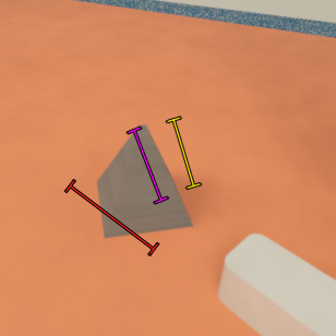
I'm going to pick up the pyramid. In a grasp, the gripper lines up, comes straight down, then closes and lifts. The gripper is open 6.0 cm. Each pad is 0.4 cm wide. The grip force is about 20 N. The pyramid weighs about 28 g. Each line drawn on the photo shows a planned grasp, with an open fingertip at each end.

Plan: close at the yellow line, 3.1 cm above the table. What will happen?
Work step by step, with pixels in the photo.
Open fingertips: [173, 119] and [193, 186]
Way in: clear.
Between the pads: nothing. They close 0.9 cm to the side of it.
Answer: The fingers miss it, and close on air.
